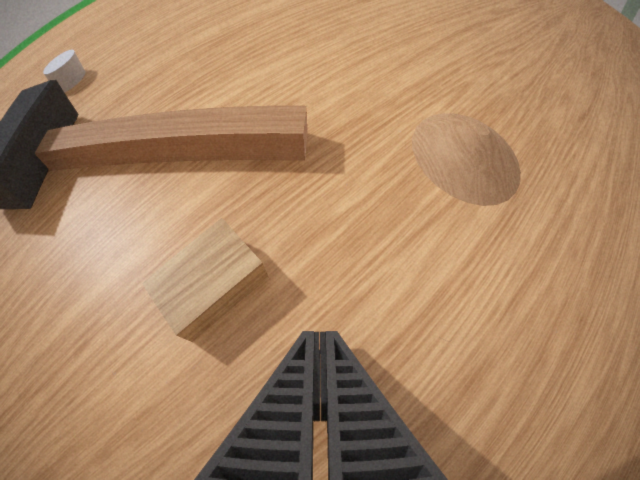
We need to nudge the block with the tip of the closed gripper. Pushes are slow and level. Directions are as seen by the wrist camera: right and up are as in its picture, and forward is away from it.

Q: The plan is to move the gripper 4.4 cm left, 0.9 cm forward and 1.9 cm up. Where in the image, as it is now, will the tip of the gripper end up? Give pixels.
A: (221, 291)

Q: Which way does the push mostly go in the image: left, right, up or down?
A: left

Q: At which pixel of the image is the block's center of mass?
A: (205, 280)

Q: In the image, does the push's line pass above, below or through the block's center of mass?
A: Through it

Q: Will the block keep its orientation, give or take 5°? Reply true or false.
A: true

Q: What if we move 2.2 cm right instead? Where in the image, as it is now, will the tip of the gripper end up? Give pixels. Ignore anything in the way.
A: (372, 340)

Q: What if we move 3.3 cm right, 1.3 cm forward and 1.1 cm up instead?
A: (392, 307)

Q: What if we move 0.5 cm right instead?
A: (332, 341)

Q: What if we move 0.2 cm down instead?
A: (319, 346)

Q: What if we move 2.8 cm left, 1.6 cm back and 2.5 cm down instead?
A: (247, 411)
